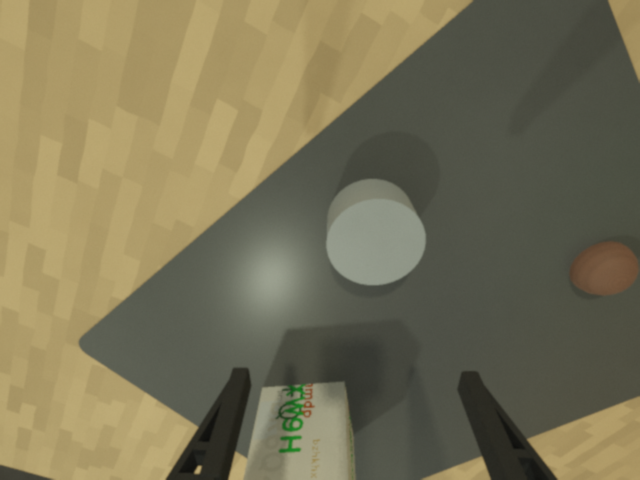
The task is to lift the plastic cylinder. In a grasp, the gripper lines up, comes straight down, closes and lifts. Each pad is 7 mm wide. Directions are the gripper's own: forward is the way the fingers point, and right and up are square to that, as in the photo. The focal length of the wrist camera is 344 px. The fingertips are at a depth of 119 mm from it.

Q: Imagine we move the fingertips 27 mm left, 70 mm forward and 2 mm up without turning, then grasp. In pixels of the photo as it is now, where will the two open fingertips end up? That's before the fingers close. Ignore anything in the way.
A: (227, 264) and (363, 265)

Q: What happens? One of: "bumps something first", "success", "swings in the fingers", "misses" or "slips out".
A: bumps something first

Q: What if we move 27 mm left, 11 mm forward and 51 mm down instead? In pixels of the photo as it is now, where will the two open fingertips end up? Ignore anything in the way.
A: (208, 434) and (368, 437)

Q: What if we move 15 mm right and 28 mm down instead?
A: (296, 427) and (484, 431)
